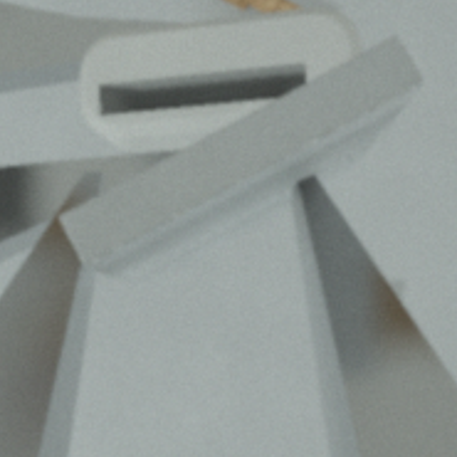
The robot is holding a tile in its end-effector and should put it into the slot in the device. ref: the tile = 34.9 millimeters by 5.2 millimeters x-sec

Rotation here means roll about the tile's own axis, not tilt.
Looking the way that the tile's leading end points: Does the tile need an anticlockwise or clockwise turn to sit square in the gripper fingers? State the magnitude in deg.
clockwise, 28°
